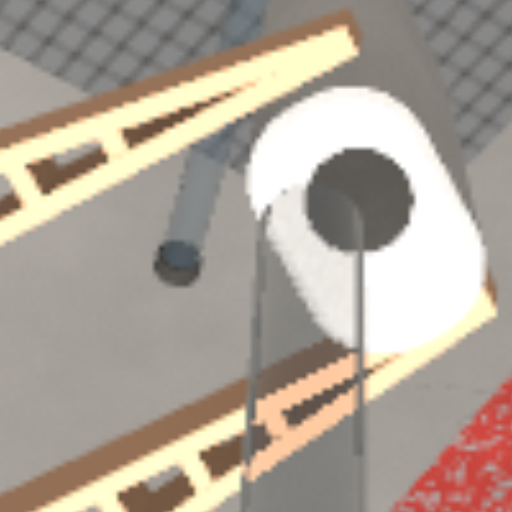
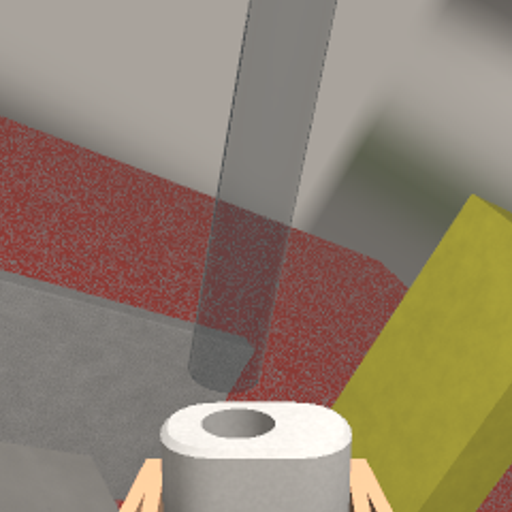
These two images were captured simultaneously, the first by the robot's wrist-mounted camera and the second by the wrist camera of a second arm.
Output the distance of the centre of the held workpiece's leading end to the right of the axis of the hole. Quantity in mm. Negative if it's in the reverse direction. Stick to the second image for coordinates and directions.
-2.3
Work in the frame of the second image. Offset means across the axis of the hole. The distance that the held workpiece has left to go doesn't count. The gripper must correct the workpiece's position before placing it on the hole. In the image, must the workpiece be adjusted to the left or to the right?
To the right
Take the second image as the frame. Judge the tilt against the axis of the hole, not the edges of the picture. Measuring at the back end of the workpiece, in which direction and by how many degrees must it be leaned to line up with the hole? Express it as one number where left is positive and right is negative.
+10°
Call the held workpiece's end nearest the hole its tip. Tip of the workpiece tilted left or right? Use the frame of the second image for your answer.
Left
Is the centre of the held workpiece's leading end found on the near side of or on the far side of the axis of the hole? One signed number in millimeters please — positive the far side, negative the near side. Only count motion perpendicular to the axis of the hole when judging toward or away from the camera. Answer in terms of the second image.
-4.5
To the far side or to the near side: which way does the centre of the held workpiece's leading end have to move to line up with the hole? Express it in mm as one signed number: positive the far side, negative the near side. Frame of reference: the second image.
+4.5
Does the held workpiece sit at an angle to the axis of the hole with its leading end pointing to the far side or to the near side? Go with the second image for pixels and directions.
Far side
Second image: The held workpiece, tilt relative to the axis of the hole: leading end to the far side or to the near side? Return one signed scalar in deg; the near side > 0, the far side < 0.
-7
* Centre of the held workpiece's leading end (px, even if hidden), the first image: (311, 228)
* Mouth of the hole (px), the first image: (359, 201)
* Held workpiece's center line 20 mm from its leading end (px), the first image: (308, 326)
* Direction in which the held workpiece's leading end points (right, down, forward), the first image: [0.02, -0.58, 0.81]
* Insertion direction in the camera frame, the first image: [0.01, -0.40, 0.92]
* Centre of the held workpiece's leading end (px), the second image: (222, 377)
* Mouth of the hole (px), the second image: (238, 423)
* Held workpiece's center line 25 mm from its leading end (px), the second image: (252, 217)
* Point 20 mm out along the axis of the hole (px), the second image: (237, 299)
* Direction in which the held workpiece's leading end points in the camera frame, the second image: [-0.18, 0.88, 0.44]
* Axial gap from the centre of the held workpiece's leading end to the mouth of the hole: 9.4 mm
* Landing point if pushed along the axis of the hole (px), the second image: (223, 435)
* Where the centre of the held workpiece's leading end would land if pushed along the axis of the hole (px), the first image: (311, 204)
